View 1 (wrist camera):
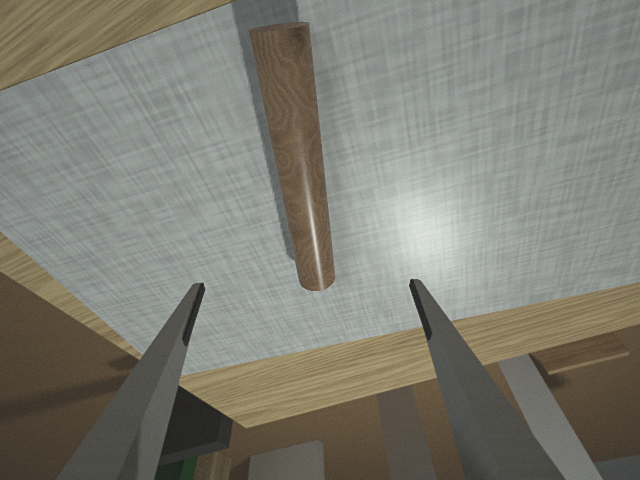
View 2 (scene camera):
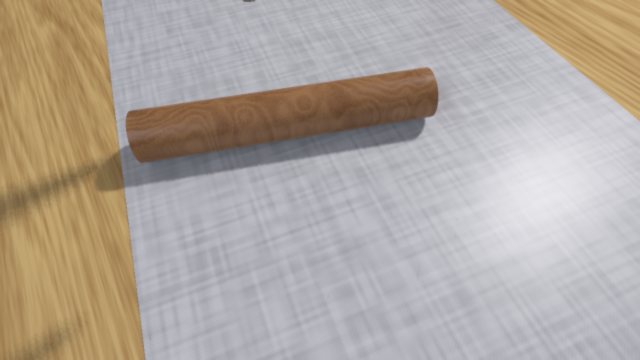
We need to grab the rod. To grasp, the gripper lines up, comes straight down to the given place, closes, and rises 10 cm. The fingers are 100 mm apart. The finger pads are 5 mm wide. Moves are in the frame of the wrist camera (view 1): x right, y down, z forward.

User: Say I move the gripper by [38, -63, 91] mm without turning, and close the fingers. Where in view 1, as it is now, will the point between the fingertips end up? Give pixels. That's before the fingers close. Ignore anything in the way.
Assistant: [361, 185]

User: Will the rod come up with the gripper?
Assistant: No
